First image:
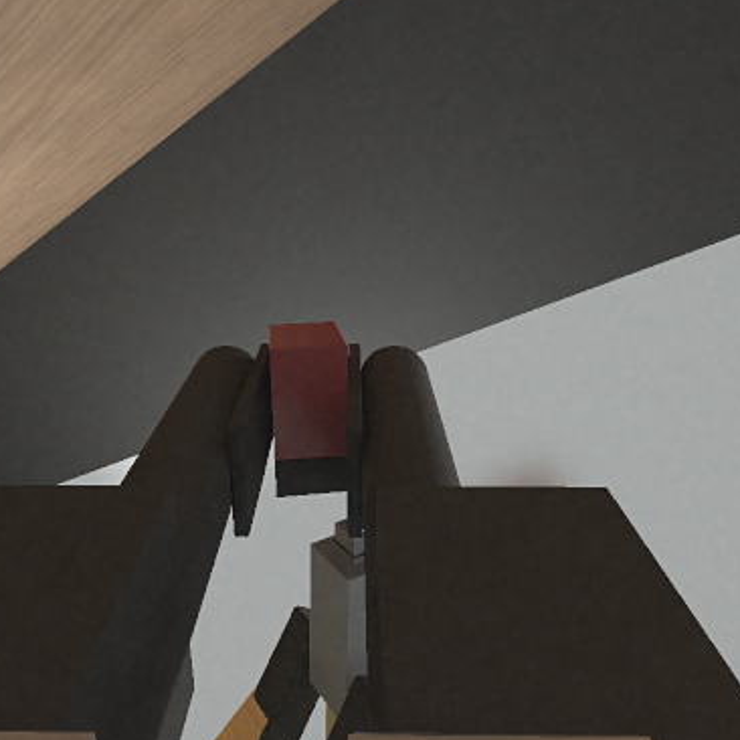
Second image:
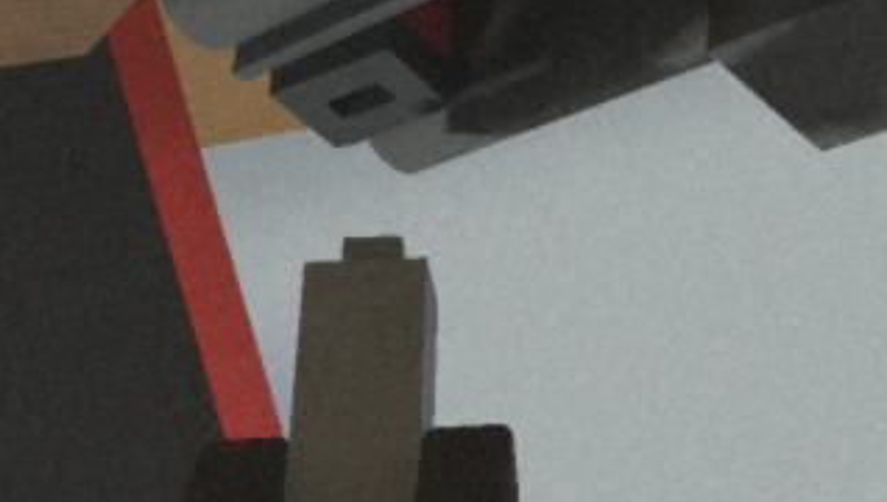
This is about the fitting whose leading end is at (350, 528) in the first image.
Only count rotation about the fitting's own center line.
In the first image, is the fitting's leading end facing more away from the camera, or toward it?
toward
